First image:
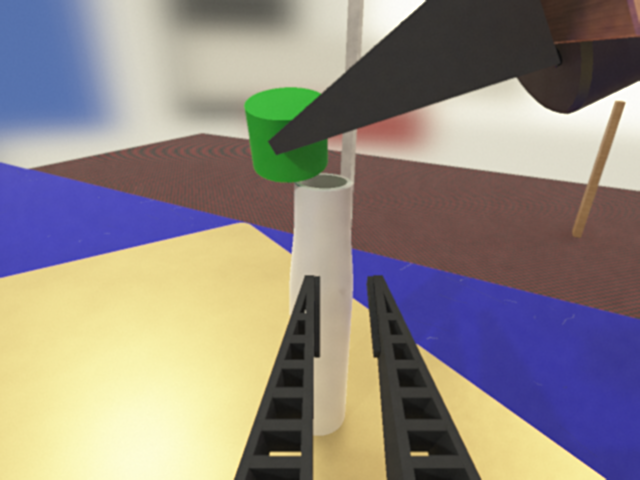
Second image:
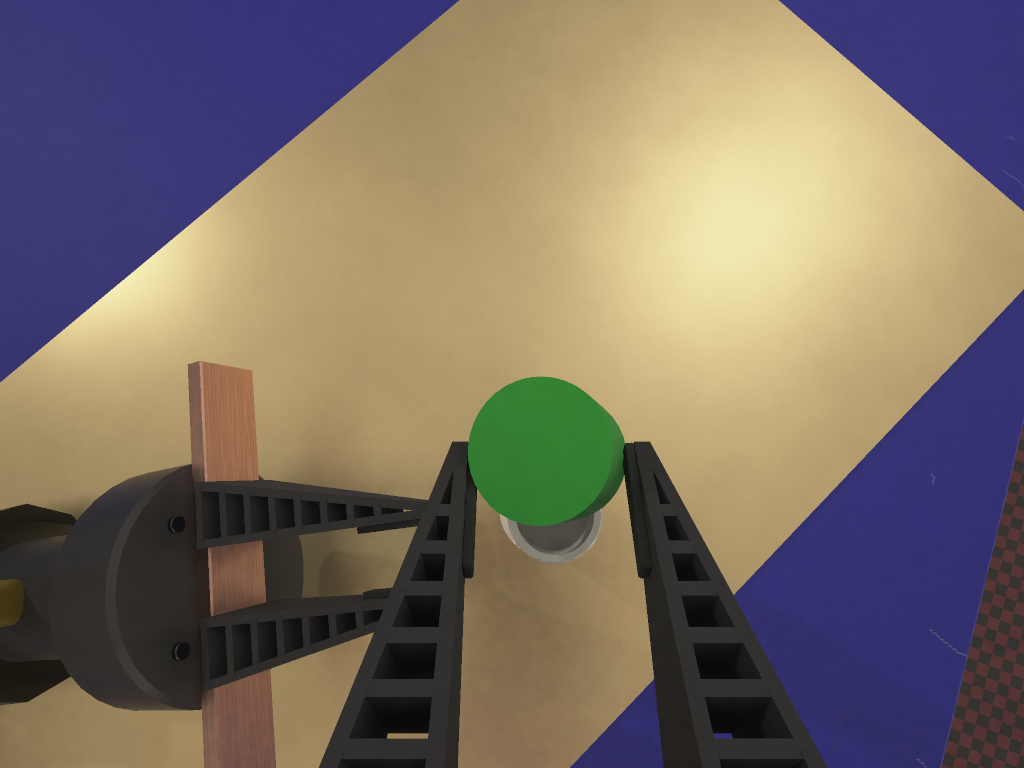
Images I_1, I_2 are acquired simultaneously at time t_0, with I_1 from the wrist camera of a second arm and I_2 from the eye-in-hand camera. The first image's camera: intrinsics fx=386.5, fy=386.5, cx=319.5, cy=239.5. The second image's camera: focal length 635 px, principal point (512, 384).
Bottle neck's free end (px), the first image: (323, 181)
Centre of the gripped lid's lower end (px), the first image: (290, 162)
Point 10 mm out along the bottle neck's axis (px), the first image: (324, 153)
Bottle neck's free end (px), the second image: (554, 514)
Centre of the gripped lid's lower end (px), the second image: (563, 456)
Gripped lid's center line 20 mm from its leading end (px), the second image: (540, 450)
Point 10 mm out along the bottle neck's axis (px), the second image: (558, 516)
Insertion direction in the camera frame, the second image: [0.00, 0.17, 0.99]
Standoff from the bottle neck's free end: 5.7 mm
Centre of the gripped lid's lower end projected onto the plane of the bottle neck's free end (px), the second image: (561, 458)
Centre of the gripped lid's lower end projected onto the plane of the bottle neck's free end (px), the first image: (291, 178)

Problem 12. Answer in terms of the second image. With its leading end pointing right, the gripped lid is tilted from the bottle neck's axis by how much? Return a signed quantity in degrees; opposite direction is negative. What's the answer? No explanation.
+16

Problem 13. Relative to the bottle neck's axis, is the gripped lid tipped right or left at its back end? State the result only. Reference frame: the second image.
Left

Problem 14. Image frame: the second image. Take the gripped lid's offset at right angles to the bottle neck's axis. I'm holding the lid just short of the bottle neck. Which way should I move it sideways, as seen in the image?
Left.

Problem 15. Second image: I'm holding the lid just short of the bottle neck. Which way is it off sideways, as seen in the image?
Right.

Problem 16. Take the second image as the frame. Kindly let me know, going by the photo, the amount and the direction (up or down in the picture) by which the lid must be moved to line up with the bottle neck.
Down, 12.3 mm

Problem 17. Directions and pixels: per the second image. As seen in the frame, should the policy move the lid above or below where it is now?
Below

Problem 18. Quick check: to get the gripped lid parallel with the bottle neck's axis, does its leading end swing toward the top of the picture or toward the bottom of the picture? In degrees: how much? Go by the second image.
0°
